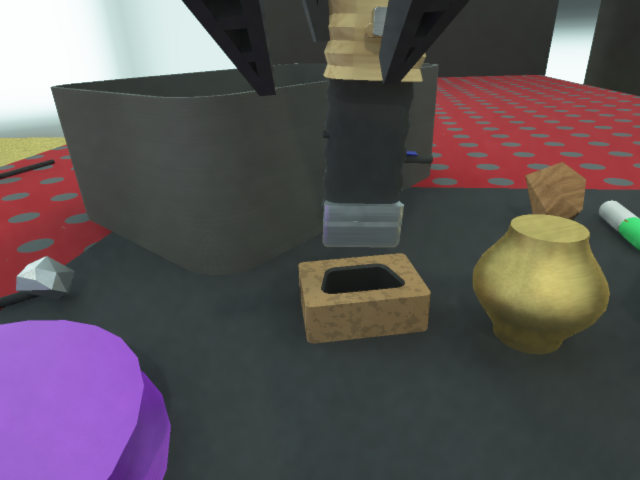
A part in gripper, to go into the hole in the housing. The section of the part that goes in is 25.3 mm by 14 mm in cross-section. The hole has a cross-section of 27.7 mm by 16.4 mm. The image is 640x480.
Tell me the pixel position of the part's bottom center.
(358, 238)
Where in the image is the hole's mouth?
(360, 277)
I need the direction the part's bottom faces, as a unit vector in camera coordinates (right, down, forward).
[-0.04, 0.91, 0.42]
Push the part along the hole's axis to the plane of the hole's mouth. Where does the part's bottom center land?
(358, 280)
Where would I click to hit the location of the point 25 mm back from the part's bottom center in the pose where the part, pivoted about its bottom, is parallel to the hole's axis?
(358, 166)
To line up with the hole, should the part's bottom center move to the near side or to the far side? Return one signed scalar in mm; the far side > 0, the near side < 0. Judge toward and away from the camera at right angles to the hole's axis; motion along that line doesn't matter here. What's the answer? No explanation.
2.2
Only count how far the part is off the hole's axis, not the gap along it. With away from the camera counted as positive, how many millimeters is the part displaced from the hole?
-2.2 mm
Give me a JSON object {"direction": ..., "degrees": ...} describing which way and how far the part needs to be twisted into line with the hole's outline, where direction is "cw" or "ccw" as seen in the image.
{"direction": "ccw", "degrees": 3}
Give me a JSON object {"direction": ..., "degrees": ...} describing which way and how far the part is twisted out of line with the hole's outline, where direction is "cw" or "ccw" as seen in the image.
{"direction": "cw", "degrees": 3}
